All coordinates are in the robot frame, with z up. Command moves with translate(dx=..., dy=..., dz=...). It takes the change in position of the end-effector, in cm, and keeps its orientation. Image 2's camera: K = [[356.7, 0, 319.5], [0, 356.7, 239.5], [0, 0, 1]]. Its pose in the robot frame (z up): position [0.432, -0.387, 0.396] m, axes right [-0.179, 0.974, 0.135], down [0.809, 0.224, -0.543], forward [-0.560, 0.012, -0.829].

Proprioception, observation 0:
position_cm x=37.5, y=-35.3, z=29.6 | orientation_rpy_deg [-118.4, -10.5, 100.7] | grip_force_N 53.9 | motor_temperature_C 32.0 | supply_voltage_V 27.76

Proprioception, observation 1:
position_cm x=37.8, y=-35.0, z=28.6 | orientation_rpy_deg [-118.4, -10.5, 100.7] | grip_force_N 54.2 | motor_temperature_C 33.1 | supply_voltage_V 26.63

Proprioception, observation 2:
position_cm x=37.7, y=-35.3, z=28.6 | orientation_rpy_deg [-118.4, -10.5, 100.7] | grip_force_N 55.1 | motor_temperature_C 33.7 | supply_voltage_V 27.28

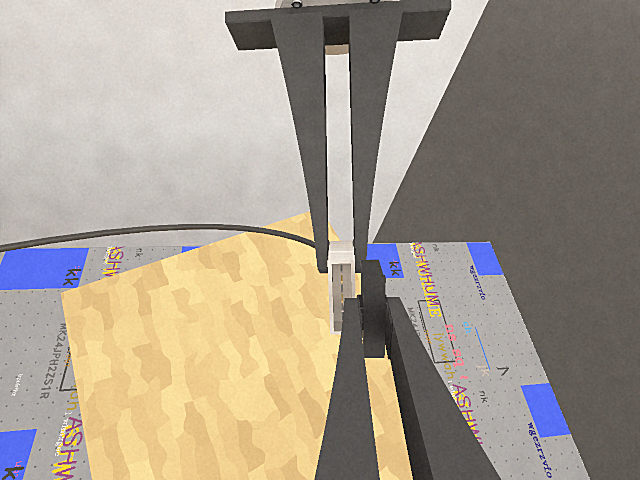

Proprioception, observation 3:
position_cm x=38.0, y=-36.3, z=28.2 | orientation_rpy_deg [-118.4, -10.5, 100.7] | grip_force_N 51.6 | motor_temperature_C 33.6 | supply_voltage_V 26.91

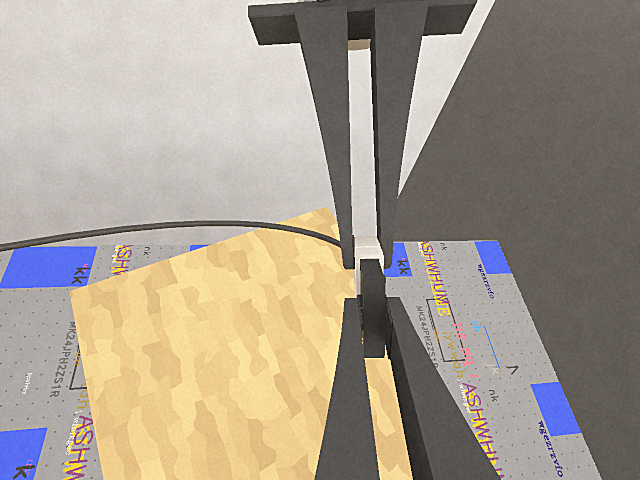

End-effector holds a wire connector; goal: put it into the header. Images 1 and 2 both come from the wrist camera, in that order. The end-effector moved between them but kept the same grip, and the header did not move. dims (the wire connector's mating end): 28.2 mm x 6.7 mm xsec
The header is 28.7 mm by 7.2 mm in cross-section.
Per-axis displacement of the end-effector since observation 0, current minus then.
x=0.5, y=-1.0, z=-1.4
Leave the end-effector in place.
translate(dx=0.0, dy=0.0, dz=0.0)
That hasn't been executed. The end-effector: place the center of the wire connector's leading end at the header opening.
translate(dx=0.0, dy=0.0, dz=0.0)
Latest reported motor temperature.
33.6 C
